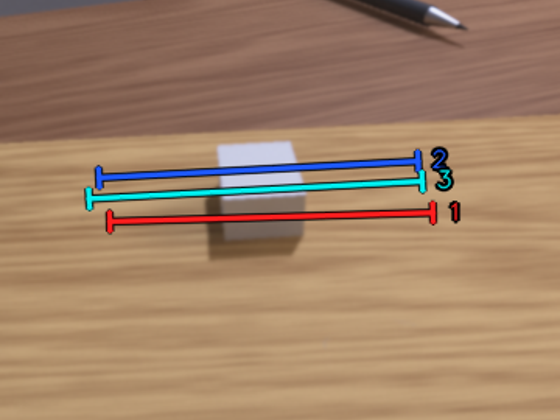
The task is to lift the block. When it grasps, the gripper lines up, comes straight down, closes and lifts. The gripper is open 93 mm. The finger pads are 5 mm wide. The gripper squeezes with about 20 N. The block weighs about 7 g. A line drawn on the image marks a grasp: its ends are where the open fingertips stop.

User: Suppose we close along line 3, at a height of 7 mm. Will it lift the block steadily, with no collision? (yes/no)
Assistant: yes
